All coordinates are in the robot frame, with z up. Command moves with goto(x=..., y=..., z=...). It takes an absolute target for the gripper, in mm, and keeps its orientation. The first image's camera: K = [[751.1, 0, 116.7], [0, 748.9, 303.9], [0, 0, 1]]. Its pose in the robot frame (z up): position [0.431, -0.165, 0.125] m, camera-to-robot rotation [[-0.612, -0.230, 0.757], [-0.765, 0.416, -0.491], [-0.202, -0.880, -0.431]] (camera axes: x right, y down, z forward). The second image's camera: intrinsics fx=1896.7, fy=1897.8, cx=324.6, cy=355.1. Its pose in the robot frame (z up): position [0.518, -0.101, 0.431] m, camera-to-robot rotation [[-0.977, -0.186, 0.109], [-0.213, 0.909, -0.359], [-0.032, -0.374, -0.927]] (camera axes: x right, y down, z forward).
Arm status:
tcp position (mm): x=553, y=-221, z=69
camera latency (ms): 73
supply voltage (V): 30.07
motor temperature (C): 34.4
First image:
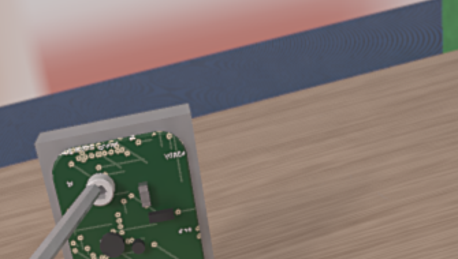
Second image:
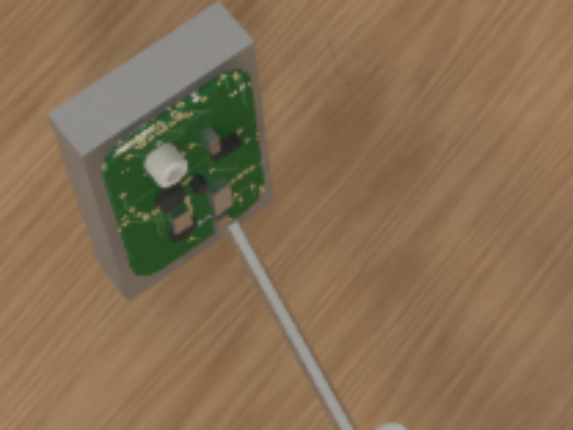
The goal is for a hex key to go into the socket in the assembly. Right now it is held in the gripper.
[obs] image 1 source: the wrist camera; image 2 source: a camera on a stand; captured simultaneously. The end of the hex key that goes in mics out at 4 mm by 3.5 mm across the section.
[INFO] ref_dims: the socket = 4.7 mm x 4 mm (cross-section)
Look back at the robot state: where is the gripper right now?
x=553, y=-221, z=69
